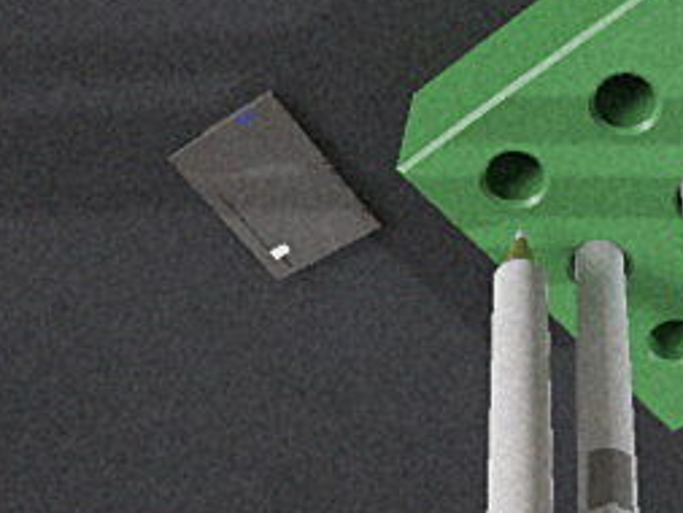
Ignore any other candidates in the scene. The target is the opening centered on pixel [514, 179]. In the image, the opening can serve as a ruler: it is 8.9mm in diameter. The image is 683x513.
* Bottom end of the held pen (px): [520, 231]
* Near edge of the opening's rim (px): [515, 154]
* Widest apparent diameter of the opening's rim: 60 px
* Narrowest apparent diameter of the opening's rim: 50 px
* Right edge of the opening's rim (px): [544, 181]
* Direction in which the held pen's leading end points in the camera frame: [0.00, -0.67, 0.74]
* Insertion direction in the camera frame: [0.03, -0.67, 0.74]
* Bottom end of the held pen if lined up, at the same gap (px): [513, 188]
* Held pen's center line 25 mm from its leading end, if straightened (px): [514, 341]
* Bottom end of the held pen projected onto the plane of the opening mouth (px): [521, 222]
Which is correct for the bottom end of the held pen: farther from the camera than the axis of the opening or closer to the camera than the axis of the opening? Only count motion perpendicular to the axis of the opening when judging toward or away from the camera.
Farther
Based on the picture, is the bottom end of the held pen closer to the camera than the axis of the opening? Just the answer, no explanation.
No
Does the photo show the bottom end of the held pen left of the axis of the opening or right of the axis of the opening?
Right
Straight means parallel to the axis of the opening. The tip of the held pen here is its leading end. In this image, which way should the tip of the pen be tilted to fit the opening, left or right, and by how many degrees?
Right, 2 degrees
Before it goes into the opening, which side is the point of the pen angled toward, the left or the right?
It's angled toward the left.
